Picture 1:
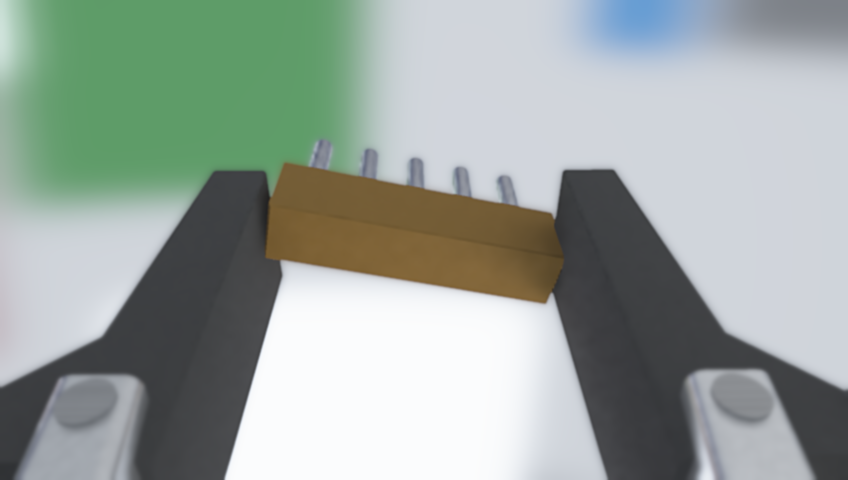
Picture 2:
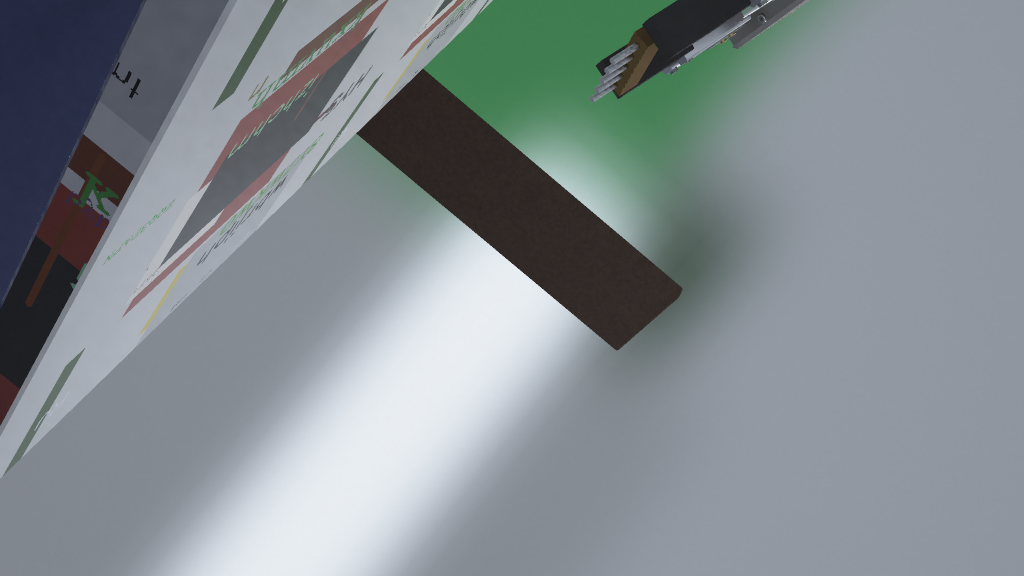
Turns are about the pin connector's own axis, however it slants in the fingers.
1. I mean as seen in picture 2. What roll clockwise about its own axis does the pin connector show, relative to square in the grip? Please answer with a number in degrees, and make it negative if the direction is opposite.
-13
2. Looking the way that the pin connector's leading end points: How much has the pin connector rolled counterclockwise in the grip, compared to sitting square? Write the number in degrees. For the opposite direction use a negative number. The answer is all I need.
-13
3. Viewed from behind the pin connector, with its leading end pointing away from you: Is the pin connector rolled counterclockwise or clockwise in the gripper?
Clockwise
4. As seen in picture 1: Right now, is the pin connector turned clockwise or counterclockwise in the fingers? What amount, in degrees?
Clockwise, 13 deg
